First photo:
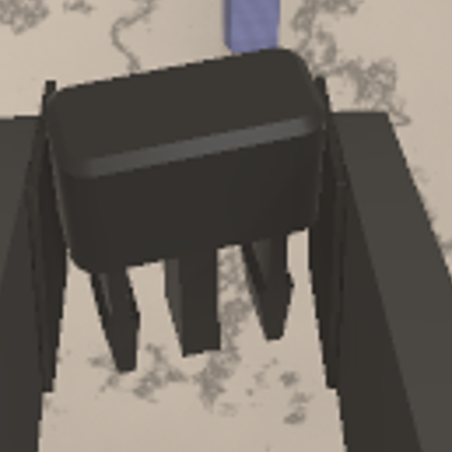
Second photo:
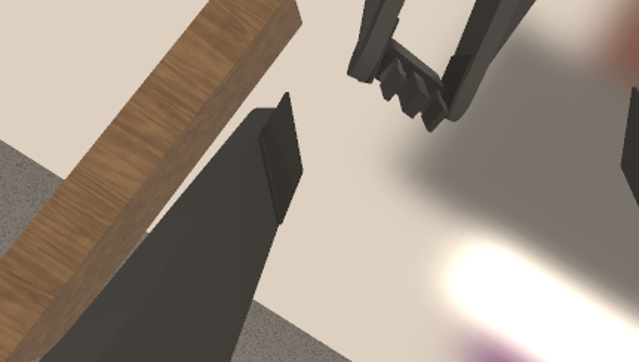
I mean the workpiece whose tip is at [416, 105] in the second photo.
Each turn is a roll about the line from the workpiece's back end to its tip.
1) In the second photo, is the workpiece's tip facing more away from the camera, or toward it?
toward
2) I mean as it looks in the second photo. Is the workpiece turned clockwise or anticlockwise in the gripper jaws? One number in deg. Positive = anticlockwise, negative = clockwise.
-13
